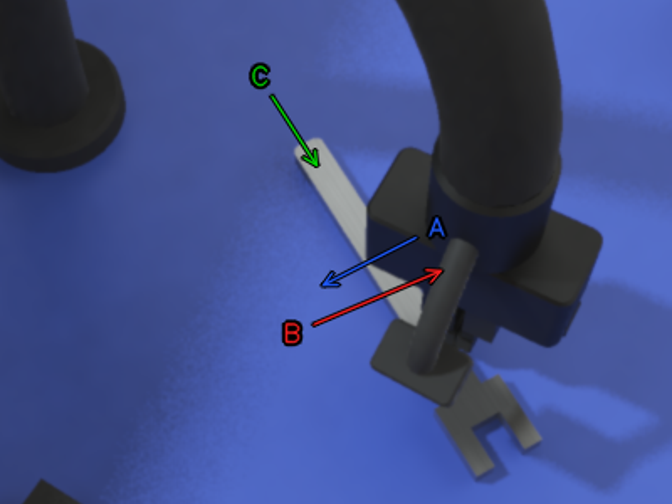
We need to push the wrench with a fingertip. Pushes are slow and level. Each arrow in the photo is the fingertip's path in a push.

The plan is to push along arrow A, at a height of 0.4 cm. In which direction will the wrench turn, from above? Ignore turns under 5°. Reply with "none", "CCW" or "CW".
CCW
